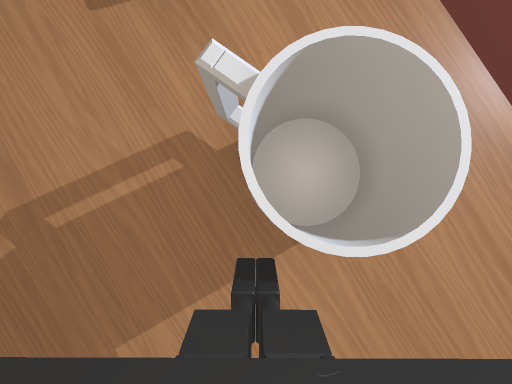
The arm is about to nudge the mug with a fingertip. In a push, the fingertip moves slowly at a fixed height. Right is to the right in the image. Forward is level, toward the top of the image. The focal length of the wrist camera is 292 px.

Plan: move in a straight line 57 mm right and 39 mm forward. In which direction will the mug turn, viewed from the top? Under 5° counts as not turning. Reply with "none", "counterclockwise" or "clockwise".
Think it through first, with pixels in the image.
The push goes from (255, 278) to (374, 195).
In the image, it goes mostly right.
The center of mass is at (309, 156). Projected to the push's height, it's at (317, 150).
The push's line passes below the center of mass.
Pushing right, below the center of mass, turns it counterclockwise.
Answer: counterclockwise

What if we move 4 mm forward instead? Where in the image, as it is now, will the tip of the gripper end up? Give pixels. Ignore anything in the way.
(255, 269)

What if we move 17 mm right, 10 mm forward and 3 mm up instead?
(291, 257)
